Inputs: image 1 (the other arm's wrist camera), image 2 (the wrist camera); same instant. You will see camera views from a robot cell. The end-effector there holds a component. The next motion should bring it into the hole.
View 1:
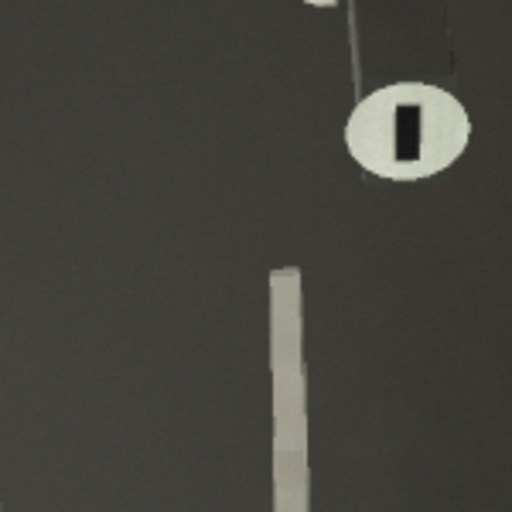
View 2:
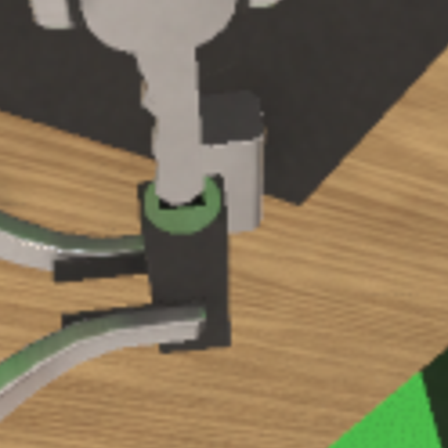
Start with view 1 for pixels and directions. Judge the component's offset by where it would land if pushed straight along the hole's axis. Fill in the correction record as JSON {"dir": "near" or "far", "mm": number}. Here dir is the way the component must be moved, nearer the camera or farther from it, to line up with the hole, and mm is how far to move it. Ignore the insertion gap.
{"dir": "far", "mm": 1.0}
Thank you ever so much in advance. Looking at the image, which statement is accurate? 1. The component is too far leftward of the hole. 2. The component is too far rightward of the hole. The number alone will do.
1
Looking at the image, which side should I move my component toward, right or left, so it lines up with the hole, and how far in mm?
Right, 14.4 mm
